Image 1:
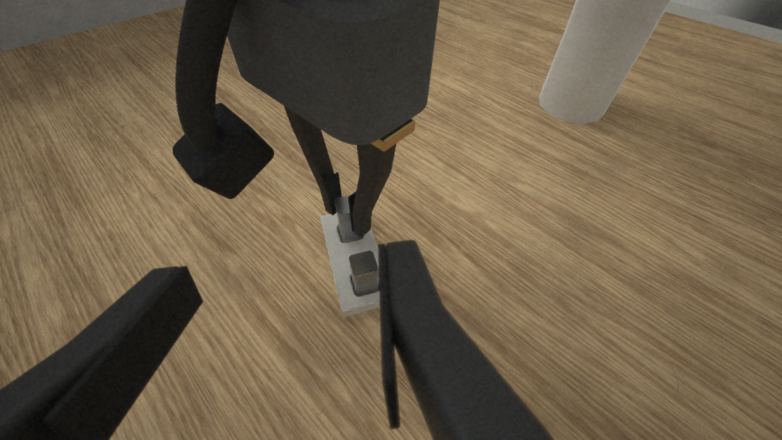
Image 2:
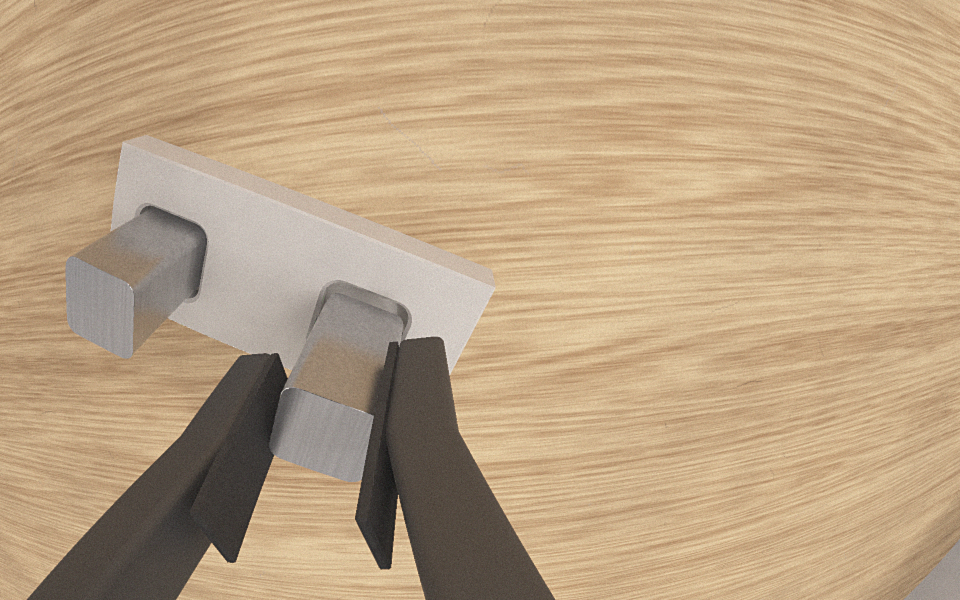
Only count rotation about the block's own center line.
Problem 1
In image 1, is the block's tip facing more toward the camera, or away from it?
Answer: away

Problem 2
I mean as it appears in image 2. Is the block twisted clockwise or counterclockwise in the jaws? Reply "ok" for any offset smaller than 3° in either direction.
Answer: clockwise

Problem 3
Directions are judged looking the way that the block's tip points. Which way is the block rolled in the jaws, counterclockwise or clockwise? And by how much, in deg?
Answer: clockwise, 30.8°
